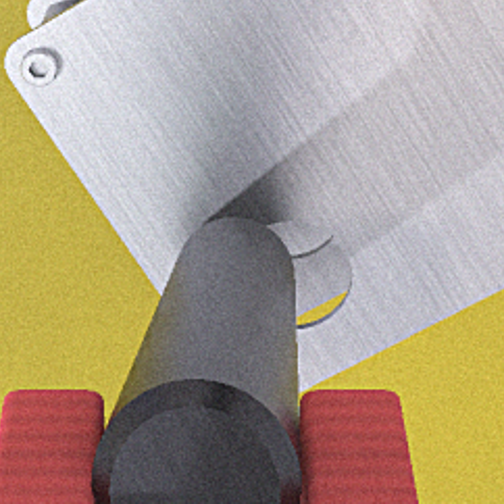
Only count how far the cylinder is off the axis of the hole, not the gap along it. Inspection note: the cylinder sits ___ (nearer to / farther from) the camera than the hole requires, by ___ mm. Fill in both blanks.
Nearer to, 2.8 mm
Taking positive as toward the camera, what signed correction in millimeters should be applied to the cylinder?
-2.8 mm
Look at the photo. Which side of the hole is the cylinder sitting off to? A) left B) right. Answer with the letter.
A
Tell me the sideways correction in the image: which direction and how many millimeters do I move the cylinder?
Right, 9.4 mm
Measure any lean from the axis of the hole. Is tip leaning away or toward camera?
away
